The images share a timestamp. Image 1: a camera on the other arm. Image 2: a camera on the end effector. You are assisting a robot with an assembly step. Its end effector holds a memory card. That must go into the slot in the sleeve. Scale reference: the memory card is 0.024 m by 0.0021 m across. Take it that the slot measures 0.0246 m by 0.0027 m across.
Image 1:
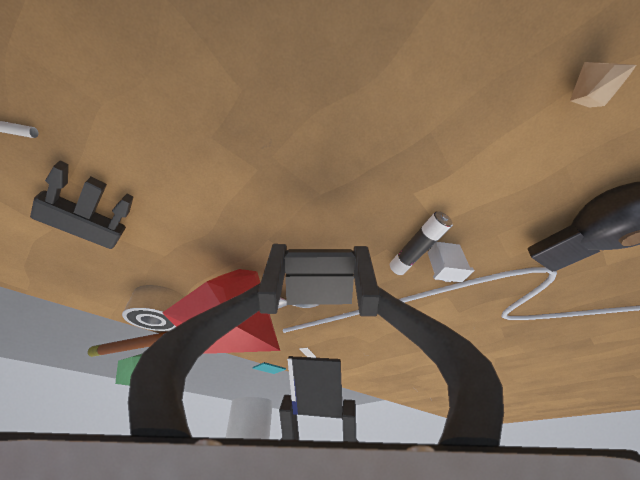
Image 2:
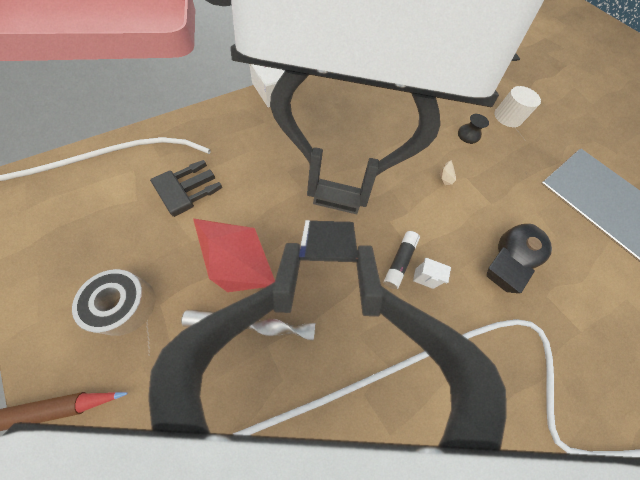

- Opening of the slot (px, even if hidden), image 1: [319, 300]
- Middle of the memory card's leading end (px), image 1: [313, 358]
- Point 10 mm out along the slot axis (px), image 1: [318, 318]
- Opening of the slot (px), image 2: [336, 205]
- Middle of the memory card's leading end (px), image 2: [329, 222]
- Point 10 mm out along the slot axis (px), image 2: [334, 214]
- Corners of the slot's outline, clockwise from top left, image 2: [316, 198], [356, 208], [355, 212], [315, 202]
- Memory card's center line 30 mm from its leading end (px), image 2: [328, 256]
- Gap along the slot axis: 27.2 mm
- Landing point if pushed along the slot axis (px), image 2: [334, 195]
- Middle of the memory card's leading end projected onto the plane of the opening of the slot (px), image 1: [314, 310]
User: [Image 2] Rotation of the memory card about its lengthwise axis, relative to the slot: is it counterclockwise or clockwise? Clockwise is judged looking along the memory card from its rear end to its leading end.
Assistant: Counterclockwise
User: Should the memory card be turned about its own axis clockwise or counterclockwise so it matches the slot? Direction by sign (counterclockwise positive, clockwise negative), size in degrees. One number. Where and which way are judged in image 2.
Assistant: -11
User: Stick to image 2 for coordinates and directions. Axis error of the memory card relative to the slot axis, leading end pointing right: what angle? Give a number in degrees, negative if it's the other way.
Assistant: -4
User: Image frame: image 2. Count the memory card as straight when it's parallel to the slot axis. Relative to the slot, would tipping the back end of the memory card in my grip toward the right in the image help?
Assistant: No
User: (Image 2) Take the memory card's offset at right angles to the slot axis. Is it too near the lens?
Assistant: Yes
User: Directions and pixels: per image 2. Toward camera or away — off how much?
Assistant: 6.6 mm toward the camera.
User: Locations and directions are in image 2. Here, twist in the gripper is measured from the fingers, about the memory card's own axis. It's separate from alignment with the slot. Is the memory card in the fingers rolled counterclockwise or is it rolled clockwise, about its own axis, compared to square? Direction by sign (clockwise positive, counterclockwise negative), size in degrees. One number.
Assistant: 0
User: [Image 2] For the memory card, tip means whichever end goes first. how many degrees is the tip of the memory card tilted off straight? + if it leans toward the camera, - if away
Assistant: -9°
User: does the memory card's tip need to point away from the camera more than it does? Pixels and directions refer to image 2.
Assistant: no
